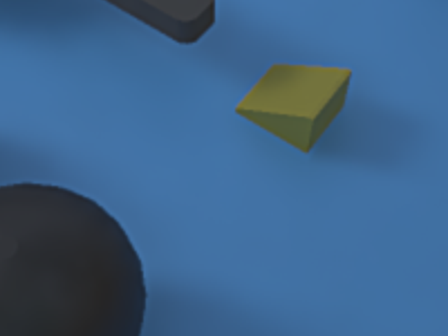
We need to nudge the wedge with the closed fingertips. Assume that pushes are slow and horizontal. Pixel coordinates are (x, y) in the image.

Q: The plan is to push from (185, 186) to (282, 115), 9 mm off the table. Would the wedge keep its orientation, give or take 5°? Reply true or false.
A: true
